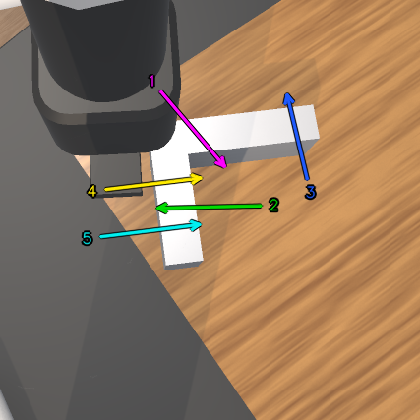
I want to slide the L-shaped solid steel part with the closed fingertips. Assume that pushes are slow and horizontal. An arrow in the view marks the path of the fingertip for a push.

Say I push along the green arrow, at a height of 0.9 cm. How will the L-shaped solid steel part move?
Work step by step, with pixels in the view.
The push goes from (260, 205) to (158, 208).
In the view, it goes mostly left.
The center of mass is at (208, 168).
The push's line passes below the center of mass.
Pushing left, below the center of mass, turns it clockwise.
Answer: It slides, and turns clockwise by about 15° (seen from above).
